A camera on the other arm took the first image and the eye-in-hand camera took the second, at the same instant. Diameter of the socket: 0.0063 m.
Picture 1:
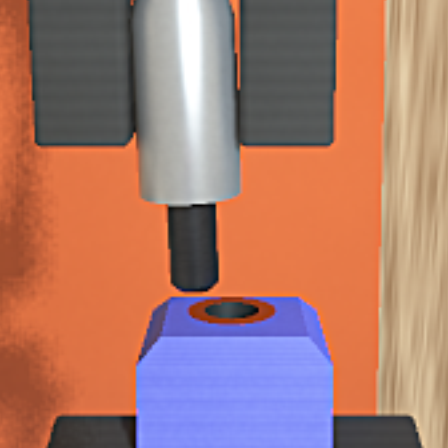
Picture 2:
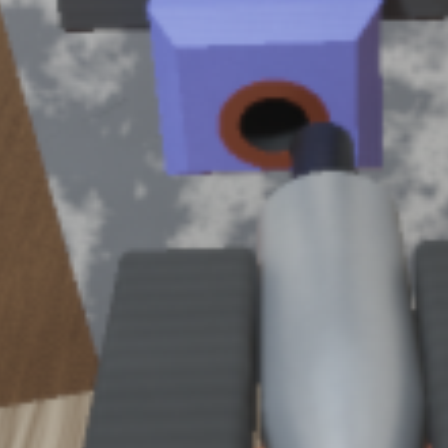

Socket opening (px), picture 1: (231, 310)
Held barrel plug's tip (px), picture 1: (195, 287)
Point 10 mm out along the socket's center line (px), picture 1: (231, 224)
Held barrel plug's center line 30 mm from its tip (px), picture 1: (182, 20)
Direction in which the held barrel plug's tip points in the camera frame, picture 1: [0.04, 0.99, 0.16]
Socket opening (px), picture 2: (274, 125)
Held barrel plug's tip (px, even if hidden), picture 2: (321, 141)
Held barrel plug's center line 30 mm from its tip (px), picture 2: (345, 427)
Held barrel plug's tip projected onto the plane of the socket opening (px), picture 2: (321, 121)
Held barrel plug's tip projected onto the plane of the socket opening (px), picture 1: (195, 311)
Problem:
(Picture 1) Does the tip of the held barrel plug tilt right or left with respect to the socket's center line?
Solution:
Right
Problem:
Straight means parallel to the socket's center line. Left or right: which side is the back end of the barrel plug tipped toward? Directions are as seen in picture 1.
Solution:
Left
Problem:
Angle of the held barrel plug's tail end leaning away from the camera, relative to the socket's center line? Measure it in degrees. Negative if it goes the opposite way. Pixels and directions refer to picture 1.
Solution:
-3
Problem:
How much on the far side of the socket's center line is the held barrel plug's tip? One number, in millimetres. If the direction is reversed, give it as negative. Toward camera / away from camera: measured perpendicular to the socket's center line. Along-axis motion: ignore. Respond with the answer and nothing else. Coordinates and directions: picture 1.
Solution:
-0.1
